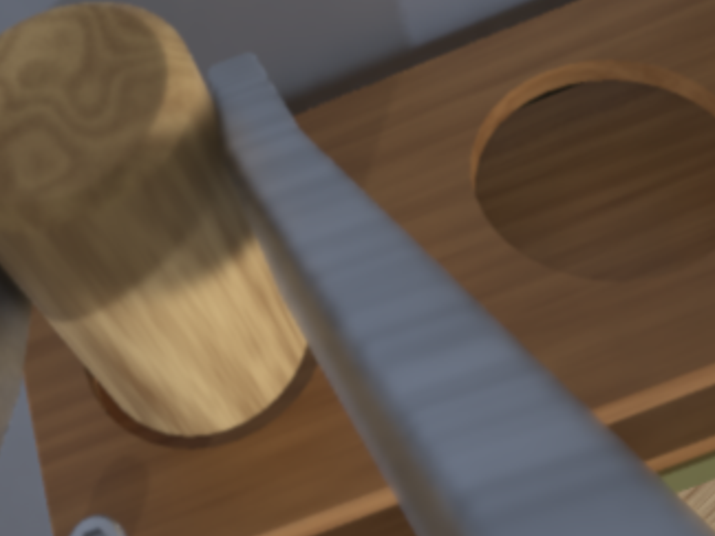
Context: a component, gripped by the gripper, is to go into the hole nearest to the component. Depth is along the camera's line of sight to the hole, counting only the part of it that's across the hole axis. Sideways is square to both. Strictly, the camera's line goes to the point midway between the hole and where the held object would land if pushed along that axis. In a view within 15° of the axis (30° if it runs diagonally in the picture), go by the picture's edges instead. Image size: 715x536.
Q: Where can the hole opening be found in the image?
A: (201, 323)
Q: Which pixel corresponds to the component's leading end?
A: (205, 334)
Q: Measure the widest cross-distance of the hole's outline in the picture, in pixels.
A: 256
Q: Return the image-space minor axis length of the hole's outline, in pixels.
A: 223
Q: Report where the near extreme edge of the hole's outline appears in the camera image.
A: (264, 426)
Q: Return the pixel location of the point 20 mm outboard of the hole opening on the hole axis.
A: (154, 246)
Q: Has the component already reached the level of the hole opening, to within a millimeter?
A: yes
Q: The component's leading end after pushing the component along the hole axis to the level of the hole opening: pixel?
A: (206, 336)
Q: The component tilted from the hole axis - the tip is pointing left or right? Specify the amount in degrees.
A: 1° right
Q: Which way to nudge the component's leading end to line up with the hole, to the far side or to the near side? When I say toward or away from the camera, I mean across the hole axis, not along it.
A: far side
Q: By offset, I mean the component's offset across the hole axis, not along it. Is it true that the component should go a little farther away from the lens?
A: Yes
